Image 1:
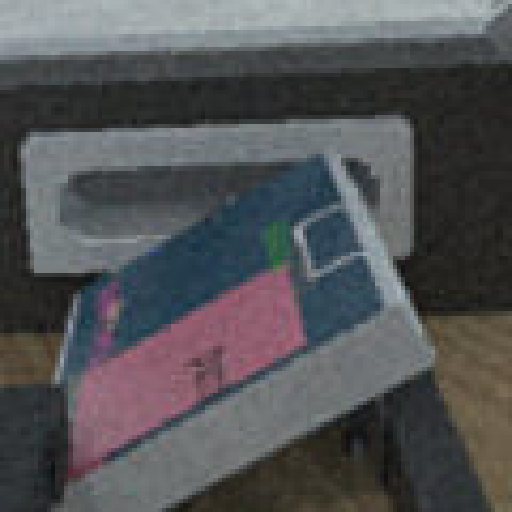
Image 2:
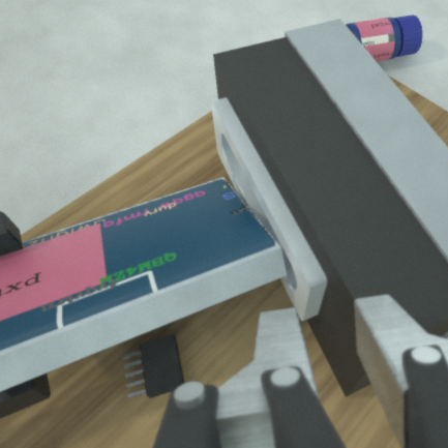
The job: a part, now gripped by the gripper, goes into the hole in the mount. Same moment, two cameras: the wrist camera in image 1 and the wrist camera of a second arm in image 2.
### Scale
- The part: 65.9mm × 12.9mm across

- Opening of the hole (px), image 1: [218, 200]
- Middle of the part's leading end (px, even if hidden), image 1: [212, 244]
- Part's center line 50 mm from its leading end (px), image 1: [216, 335]
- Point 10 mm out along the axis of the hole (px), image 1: [219, 214]
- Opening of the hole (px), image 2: [254, 206]
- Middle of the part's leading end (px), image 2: [250, 218]
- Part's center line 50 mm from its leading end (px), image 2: [115, 266]
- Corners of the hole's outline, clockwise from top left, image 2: [219, 126], [297, 276], [294, 296], [222, 153]
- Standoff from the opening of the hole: 1.3 mm
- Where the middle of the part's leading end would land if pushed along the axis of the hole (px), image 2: [253, 217]
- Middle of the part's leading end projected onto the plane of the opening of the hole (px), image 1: [211, 242]
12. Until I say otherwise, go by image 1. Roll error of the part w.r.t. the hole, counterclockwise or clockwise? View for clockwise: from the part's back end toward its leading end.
Counterclockwise
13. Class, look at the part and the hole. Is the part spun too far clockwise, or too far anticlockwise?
anticlockwise
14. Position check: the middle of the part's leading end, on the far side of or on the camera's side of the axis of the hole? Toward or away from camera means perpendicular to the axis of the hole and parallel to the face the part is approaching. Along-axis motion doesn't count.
Far side
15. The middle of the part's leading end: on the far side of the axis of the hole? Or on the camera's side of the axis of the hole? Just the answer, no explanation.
Far side
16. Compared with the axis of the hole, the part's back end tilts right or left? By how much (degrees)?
0.0°
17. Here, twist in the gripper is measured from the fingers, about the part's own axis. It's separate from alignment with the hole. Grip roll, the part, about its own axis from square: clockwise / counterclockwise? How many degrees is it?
Counterclockwise, 28.9°
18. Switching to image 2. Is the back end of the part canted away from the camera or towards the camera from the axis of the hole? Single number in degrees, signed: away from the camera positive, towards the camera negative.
0.0
